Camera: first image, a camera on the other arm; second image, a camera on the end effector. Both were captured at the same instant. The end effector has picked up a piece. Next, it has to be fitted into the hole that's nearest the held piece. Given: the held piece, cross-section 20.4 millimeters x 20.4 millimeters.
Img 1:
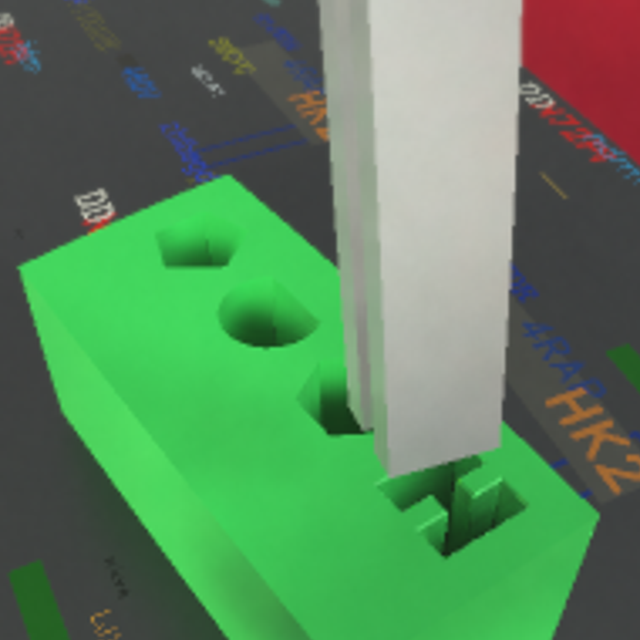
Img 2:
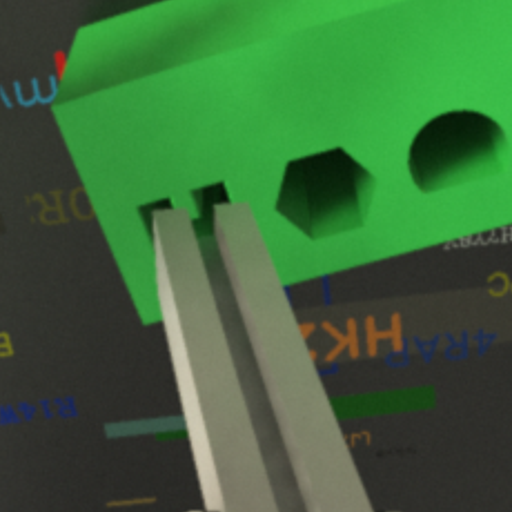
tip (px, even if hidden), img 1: x=422, y=431
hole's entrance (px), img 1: x=452, y=494
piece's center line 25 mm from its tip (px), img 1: x=421, y=316
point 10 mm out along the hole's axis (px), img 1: x=457, y=462
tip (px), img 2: x=201, y=245
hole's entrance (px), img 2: x=195, y=232
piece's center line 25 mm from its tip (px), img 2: x=219, y=304
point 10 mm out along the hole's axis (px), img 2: x=194, y=253
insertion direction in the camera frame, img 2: [-0.05, -0.56, 0.83]
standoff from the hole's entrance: 19 mm
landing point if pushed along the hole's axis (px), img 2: x=202, y=205
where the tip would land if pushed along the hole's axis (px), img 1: x=415, y=495
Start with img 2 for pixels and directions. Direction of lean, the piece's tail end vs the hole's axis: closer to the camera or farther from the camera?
closer
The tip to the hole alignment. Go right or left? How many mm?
2 mm left
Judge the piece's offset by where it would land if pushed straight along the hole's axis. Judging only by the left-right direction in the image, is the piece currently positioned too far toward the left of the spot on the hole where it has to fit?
No
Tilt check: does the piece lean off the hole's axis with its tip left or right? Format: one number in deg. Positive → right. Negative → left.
-9
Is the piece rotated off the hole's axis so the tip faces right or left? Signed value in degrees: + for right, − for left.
-9
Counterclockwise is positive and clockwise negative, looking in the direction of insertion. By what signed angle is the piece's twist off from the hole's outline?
-17°
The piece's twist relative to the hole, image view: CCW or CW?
CW
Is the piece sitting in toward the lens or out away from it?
in
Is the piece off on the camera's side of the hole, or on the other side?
the camera's side
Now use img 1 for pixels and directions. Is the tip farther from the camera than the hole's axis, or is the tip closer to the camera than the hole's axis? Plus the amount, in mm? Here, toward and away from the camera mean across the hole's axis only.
2 mm closer
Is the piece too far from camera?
No
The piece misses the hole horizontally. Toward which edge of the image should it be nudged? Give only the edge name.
right
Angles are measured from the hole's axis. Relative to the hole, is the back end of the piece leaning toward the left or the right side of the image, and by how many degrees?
Toward the left side, 5 degrees
